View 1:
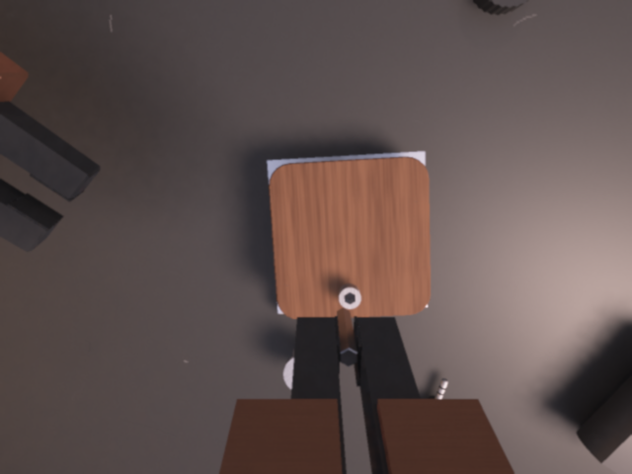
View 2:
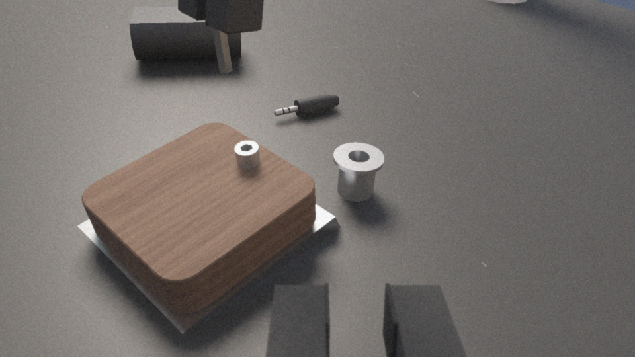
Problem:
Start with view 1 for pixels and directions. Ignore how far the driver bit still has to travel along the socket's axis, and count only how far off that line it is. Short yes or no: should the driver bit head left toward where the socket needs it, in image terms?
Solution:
No
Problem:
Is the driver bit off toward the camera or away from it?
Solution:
toward
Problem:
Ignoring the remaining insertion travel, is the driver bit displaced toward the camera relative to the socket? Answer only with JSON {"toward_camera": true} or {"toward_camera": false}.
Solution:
{"toward_camera": true}
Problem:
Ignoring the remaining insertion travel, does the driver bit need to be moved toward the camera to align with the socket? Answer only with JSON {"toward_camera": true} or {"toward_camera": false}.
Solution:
{"toward_camera": false}
